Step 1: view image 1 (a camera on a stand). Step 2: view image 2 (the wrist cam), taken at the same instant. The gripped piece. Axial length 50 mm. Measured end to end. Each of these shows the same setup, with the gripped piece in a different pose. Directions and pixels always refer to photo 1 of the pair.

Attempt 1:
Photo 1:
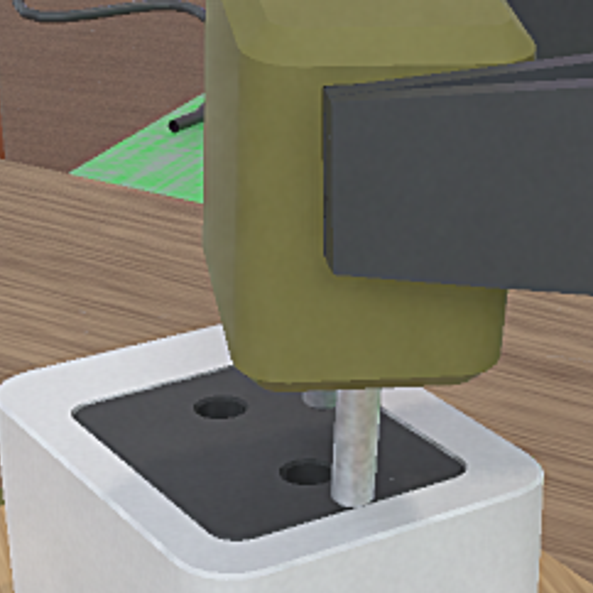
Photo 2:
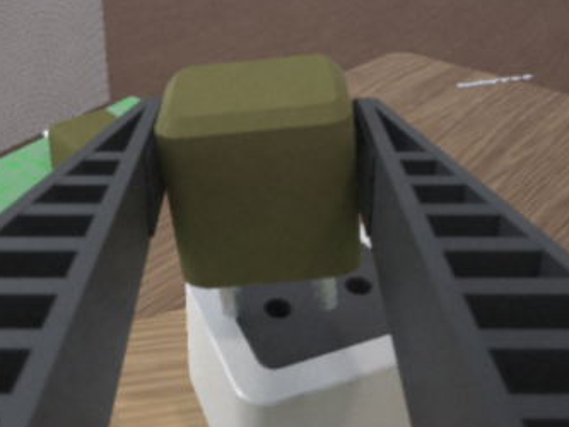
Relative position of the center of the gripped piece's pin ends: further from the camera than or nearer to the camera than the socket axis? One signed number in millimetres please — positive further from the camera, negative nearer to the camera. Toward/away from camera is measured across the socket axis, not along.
-8

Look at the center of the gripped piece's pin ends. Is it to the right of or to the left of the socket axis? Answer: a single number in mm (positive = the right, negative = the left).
8

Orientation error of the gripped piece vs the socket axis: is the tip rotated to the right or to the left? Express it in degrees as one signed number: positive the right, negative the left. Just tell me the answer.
-3

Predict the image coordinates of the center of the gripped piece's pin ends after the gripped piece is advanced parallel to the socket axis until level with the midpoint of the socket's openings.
(336, 468)

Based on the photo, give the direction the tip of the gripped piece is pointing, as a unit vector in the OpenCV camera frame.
[-0.05, 0.81, 0.59]

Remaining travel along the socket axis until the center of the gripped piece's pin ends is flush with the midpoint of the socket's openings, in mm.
2 mm

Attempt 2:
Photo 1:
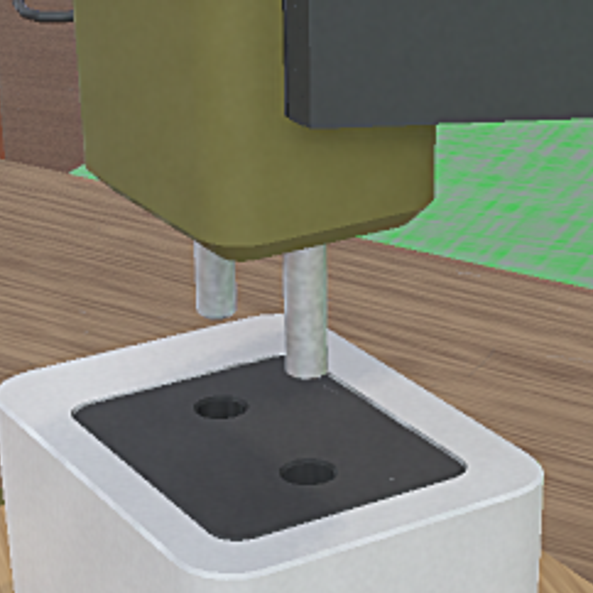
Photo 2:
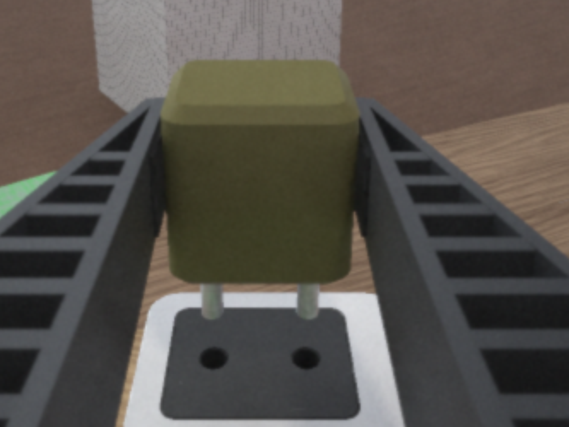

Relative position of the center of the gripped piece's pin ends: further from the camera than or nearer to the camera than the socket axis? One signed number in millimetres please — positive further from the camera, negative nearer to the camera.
0

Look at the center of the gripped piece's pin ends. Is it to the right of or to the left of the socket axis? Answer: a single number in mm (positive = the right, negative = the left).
0

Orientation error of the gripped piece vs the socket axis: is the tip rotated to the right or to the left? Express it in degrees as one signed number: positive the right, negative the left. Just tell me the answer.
0

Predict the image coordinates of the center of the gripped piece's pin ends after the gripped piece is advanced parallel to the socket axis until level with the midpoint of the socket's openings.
(263, 438)

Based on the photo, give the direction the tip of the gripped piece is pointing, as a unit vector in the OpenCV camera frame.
[0.01, 0.86, 0.51]

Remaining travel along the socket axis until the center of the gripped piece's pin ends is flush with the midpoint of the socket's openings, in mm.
11 mm

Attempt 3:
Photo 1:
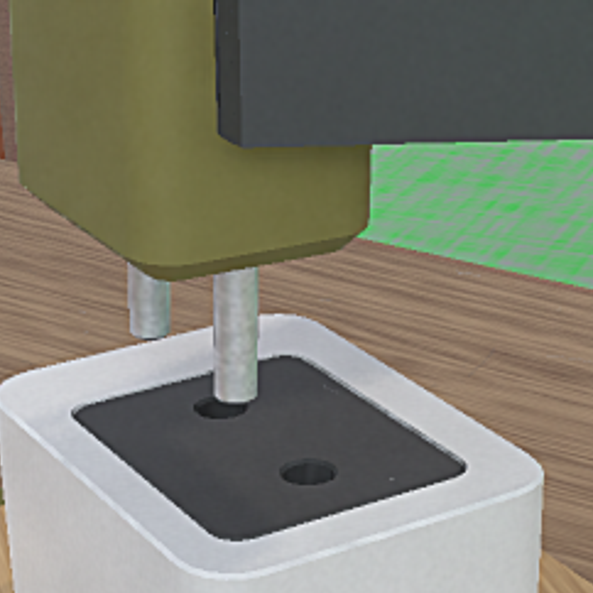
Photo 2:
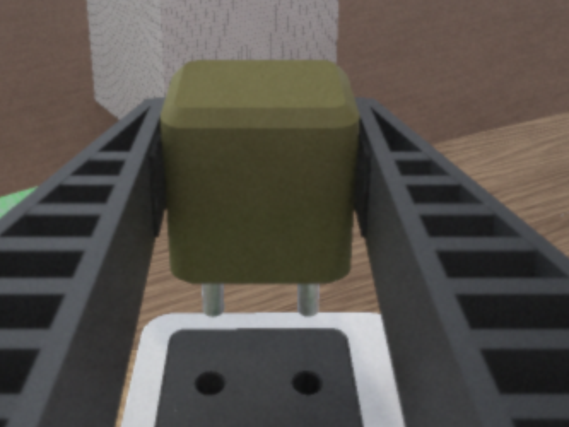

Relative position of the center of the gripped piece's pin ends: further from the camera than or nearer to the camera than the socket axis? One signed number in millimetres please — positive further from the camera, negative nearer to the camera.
-3

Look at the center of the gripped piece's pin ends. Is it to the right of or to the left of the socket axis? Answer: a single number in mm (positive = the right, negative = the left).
-7

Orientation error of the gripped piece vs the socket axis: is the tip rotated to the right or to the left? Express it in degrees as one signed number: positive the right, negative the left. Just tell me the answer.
-2

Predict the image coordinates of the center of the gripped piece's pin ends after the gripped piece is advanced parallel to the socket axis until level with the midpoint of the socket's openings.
(196, 454)

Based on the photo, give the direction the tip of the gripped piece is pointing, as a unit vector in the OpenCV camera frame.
[-0.02, 0.87, 0.49]

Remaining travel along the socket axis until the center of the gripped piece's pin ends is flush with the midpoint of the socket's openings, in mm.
10 mm

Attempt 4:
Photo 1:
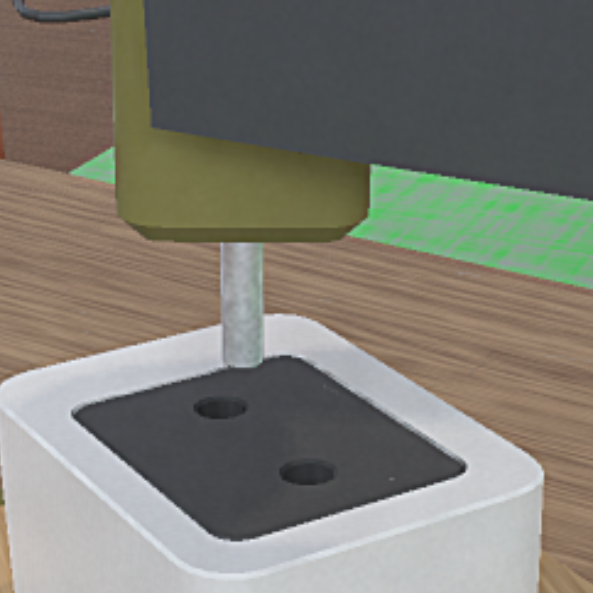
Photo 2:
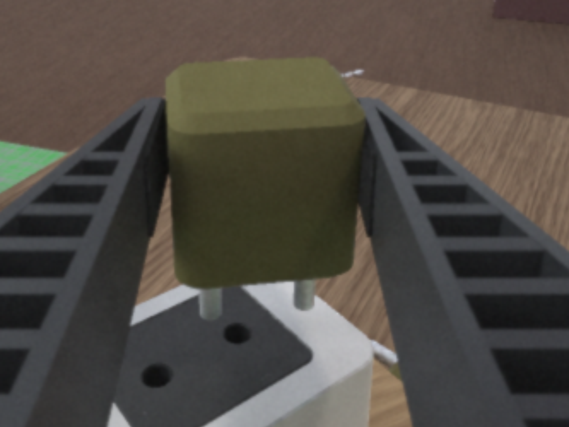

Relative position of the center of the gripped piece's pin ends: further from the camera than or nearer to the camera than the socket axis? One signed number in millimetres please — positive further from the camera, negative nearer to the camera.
12

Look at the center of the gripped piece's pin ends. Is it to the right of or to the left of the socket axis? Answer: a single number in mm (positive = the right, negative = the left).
-2

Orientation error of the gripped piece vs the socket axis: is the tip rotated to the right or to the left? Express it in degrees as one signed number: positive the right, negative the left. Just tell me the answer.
-2

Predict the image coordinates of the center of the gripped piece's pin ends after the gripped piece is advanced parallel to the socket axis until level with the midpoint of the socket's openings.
(243, 391)

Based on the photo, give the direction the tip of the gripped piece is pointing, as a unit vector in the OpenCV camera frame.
[-0.02, 0.86, 0.50]

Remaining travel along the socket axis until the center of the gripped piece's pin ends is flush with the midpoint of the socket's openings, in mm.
8 mm
